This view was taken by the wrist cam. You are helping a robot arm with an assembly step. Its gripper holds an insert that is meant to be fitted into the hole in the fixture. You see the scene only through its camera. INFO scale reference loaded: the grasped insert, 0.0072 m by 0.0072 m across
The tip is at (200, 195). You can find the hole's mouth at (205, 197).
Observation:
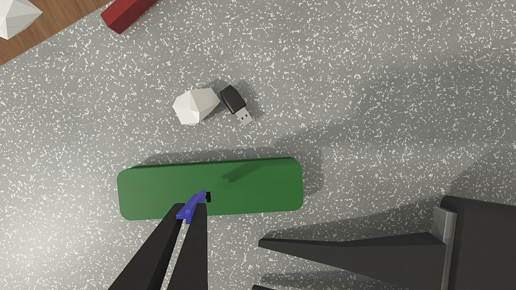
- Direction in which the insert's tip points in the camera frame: [0.00, -0.09, 1.00]
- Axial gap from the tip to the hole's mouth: 16.4 mm
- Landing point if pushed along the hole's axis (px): (204, 189)
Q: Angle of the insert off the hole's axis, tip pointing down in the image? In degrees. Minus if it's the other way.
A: 0
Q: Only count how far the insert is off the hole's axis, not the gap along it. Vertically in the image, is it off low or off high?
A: High
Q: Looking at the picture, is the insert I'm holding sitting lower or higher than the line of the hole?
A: higher
